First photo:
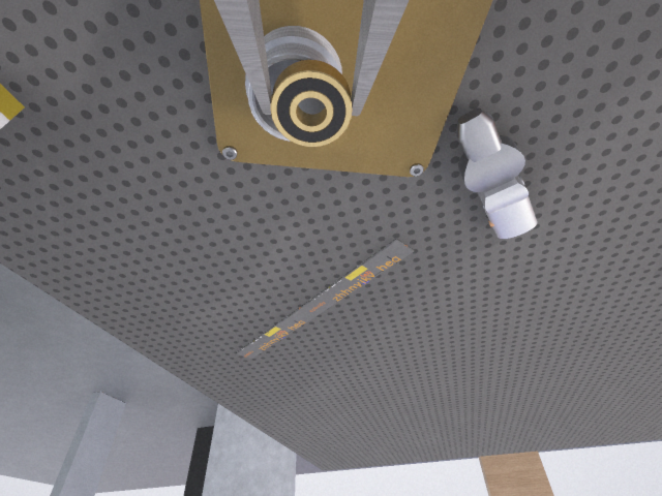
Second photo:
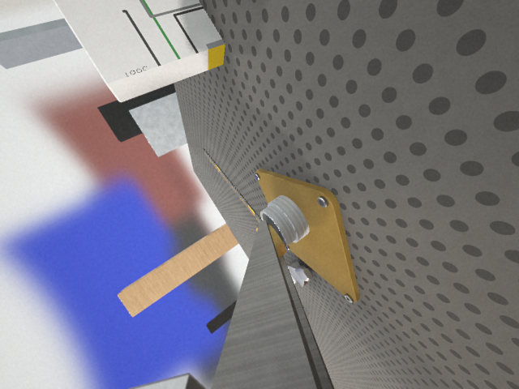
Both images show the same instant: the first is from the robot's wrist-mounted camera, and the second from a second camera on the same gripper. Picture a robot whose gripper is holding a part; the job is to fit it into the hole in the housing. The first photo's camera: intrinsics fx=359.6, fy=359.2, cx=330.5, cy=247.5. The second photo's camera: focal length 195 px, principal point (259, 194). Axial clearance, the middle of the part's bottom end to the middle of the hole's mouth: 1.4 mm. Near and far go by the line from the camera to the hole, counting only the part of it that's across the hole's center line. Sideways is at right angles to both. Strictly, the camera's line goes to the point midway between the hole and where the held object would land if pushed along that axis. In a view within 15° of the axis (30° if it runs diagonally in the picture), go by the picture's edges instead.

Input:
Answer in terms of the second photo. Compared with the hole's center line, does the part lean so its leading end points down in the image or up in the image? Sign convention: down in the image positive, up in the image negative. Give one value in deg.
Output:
1
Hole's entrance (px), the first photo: (294, 101)
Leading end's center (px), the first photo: (311, 100)
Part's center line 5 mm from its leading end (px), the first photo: (311, 107)
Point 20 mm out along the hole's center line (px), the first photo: (291, 132)
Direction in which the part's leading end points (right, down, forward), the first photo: [-0.01, -0.76, 0.65]
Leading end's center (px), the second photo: (275, 237)
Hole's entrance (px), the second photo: (272, 229)
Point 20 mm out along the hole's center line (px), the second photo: (249, 245)
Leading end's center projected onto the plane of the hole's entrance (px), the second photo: (276, 236)
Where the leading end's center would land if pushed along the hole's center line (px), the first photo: (311, 98)
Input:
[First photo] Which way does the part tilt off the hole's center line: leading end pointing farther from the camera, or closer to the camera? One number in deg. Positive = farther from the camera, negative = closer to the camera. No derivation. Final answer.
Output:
-2
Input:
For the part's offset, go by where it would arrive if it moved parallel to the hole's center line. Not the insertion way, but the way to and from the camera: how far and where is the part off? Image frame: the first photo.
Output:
1.8 mm too close to the camera
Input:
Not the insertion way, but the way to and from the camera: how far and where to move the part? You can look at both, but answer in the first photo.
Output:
1.8 mm farther from the camera
